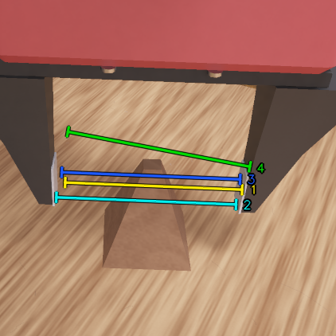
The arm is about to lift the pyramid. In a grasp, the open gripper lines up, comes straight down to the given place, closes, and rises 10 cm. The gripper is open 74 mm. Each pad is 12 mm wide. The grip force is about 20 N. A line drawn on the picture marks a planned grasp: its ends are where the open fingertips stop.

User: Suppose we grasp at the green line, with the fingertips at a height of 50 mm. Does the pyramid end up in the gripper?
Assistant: No.
